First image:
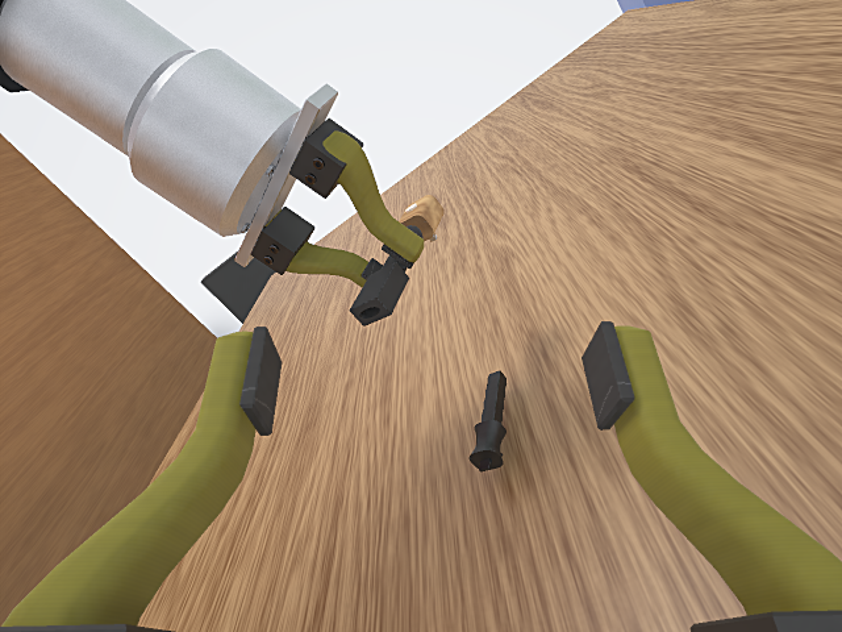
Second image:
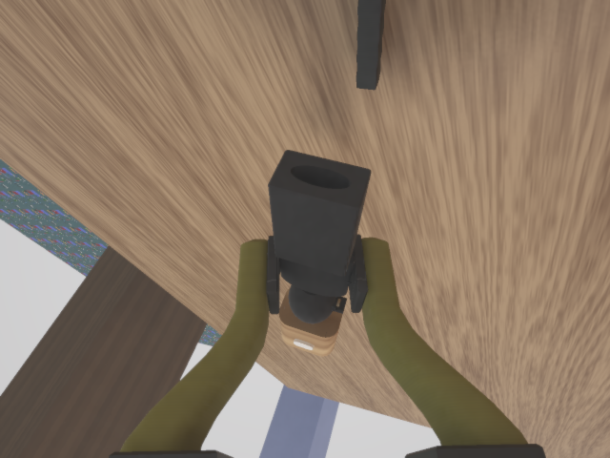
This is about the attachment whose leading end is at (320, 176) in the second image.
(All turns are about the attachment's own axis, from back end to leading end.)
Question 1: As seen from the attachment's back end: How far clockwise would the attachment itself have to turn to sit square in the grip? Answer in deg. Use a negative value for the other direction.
20

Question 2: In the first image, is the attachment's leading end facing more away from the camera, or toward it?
toward
